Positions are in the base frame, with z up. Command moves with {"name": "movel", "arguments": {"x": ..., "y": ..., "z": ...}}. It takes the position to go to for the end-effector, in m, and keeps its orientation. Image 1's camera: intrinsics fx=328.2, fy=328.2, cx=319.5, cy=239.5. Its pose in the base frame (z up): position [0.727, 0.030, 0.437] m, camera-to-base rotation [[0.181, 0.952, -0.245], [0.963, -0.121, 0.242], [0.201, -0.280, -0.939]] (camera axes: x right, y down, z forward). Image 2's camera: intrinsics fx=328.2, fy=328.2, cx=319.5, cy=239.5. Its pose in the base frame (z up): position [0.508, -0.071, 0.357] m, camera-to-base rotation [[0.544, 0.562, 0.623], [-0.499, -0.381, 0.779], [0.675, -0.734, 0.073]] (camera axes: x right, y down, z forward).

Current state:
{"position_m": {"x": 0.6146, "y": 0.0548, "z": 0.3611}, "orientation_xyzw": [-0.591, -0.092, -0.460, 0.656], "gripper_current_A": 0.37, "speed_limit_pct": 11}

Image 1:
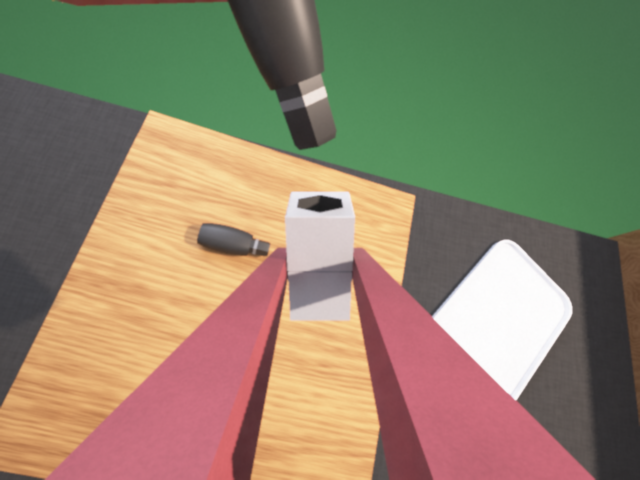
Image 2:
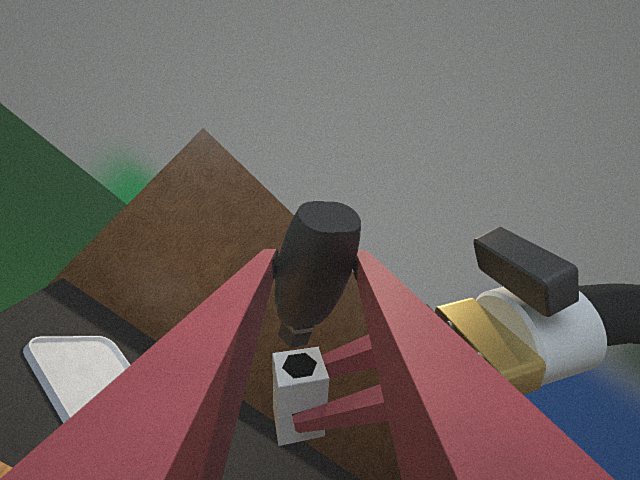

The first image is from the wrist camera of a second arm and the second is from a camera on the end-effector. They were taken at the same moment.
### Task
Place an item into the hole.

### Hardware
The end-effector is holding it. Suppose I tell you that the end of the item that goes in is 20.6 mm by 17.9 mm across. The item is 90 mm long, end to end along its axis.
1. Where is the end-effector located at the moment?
{"x": 0.6146, "y": 0.0548, "z": 0.3611}
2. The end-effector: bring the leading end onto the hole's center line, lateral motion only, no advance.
{"name": "movel", "arguments": {"x": 0.6176, "y": 0.0551, "z": 0.3644}}
